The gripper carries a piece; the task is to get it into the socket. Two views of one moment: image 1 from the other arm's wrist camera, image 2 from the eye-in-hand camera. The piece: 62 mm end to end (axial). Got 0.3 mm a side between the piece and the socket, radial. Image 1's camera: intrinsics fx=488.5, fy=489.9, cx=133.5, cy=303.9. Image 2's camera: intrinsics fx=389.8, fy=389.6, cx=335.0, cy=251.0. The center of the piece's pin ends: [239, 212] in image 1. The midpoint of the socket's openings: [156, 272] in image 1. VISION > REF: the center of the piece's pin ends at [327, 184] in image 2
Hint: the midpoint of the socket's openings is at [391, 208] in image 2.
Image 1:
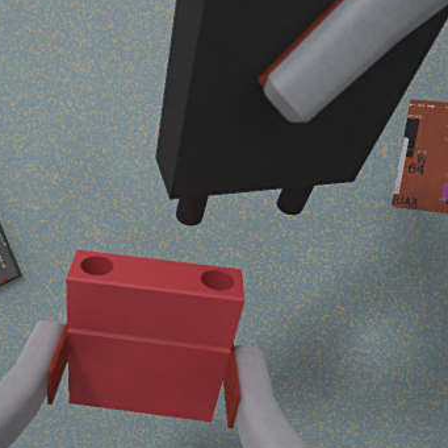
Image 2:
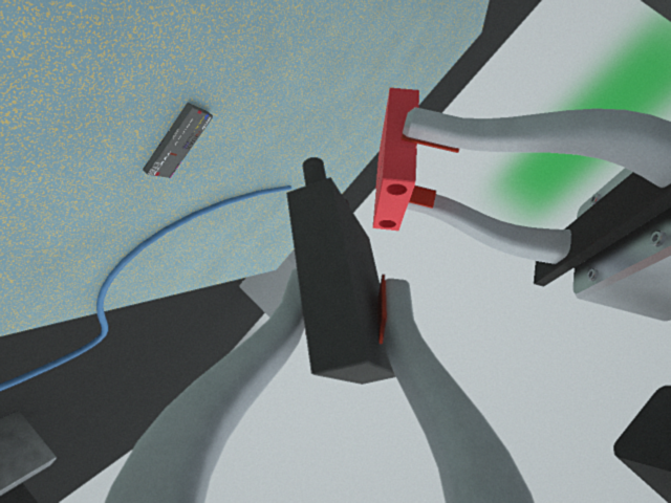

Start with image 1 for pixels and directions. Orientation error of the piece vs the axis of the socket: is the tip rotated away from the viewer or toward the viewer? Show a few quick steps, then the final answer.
If it were straight, the piece would be seen about 63° from end-on
It's seen about 47° from end-on
Its rear end leans 63 - 47 = 16° toward the viewer, so its tip points away from the viewer
So: away

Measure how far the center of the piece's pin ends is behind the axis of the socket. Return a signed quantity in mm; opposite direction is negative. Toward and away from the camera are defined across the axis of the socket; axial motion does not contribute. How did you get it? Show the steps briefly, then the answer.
Image 1: tip at [239, 212], socket at [156, 272]
Image 2: tip at [327, 184], socket at [391, 208]
Let g be the gap along the axis, d the offset away from image 1's camera, and s the offset to the right in image 1
s ≈ 16.1 mm
In image 1 it looks 17.1 mm out along the axis: 0.81 g + 0.58 d - 0.05 s = 17.1
In image 2 it looks -21.8 mm across the axis (right is positive): -0.98 d + 0.19 s = -21.8
Solving: g = 3.9 mm, d = 25.4 mm
So: 25.4

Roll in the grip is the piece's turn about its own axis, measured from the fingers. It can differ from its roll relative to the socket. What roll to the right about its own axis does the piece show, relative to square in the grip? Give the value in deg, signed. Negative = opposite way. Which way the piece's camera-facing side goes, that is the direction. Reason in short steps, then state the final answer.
Across its tip, its midline runs from [176, 218] to [300, 206]
Square in the fingers, that would run from [174, 202] to [305, 221]
So it's rolled about 19° to the right
So: 19

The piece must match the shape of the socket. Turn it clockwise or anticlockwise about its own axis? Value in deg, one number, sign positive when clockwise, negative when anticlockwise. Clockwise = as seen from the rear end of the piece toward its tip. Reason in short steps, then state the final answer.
Across its tip, its midline runs from [176, 218] to [300, 206]
Matched to the socket, that would run from [174, 203] to [305, 221]
So it's rolled about 19° anticlockwise
So: 19

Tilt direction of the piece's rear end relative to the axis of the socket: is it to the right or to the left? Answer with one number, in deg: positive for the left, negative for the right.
-3

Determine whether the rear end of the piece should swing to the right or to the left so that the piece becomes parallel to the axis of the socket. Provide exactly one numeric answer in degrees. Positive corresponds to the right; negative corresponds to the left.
-3
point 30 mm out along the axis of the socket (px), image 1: [173, 135]
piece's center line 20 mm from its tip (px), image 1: [263, 145]
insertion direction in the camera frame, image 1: [-0.07, 0.77, 0.64]
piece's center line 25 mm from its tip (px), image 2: [340, 251]
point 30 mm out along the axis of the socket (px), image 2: [386, 283]
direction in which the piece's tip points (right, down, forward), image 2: [-0.17, -0.89, 0.42]
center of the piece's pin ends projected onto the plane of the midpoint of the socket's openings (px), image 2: [328, 174]
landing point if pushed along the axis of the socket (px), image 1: [236, 226]

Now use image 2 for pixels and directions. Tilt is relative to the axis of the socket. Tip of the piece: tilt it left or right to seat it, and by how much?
Right by 16°

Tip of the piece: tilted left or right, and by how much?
Left by 16°
